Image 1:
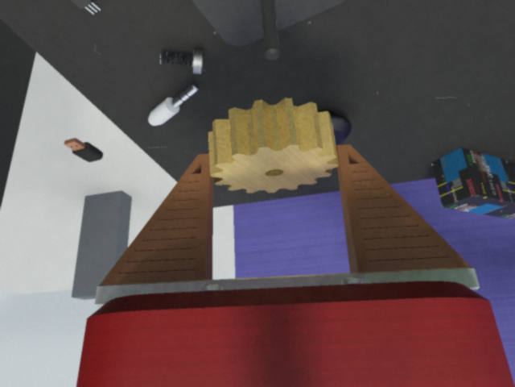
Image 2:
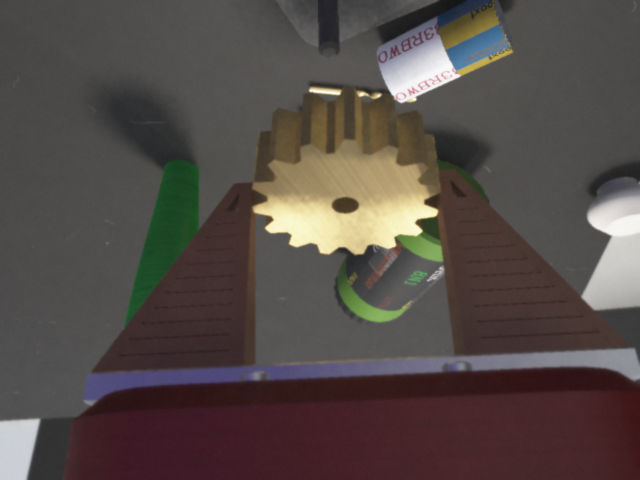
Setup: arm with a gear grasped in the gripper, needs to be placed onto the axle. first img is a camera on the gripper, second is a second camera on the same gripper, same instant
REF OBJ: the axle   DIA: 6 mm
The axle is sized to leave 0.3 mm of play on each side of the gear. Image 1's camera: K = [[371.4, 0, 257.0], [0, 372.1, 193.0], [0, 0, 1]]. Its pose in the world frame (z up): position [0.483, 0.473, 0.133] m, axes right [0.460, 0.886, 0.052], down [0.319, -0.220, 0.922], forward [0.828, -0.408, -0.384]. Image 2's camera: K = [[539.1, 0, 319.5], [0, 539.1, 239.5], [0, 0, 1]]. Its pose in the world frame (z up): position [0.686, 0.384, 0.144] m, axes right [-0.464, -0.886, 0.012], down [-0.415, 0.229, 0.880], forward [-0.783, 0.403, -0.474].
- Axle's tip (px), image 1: (272, 56)
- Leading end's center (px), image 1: (270, 132)
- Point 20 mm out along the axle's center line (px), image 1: (276, 98)
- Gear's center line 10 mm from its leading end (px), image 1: (272, 158)
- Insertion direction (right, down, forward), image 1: [-0.05, -0.92, 0.38]
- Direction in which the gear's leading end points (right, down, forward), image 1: [-0.09, -0.95, 0.31]
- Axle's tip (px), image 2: (329, 52)
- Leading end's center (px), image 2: (345, 155)
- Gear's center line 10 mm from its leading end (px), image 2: (345, 187)
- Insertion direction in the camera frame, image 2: [-0.01, -0.88, 0.47]
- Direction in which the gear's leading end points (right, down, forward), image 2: [0.02, -0.84, 0.54]
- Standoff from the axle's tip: 35 mm
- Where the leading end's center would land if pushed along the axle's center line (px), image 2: (340, 54)
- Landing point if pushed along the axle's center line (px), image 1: (264, 55)

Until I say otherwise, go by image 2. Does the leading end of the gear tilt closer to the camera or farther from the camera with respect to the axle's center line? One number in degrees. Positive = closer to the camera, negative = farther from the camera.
-5

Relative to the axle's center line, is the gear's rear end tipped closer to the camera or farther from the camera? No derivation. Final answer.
Closer

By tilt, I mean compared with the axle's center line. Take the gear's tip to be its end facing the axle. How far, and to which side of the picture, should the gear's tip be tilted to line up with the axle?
2° to the left

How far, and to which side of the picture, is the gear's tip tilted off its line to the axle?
2° to the right

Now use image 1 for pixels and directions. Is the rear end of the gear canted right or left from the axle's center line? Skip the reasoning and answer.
Right

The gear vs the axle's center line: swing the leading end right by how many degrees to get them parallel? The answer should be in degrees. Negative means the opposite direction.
+2
